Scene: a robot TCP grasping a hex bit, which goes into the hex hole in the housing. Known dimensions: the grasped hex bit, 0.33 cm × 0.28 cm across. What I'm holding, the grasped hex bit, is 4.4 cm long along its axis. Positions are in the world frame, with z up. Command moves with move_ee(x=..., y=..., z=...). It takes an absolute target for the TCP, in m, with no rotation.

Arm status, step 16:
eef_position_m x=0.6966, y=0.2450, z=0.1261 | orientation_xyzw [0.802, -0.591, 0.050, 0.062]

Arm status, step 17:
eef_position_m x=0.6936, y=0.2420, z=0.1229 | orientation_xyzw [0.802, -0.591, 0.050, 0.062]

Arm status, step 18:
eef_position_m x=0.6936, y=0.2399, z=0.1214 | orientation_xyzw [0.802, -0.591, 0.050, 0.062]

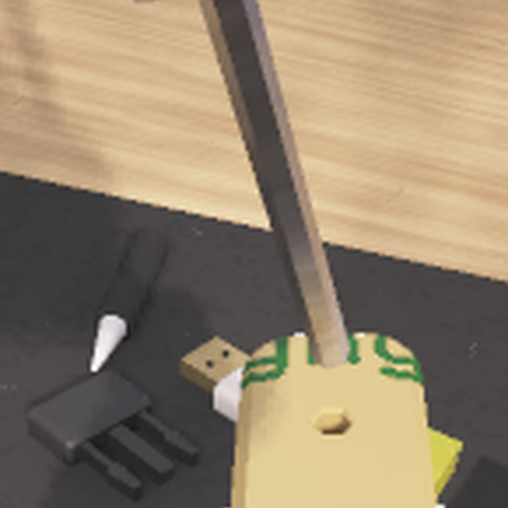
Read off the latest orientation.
[0.802, -0.591, 0.050, 0.062]
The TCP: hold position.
move_ee(x=0.6936, y=0.2399, z=0.1214)
